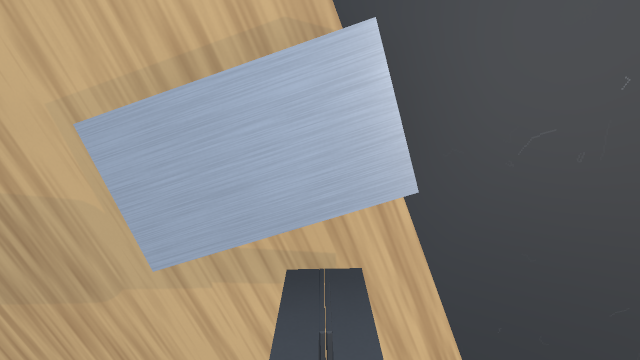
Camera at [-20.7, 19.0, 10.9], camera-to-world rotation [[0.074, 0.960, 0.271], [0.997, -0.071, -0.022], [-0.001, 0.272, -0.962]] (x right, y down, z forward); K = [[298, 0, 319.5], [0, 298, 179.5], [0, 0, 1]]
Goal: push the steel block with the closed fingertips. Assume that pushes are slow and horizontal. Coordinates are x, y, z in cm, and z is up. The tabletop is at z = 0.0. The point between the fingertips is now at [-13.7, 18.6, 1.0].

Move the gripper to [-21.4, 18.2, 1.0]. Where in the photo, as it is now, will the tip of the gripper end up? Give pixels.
[293, 74]

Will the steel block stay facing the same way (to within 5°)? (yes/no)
no
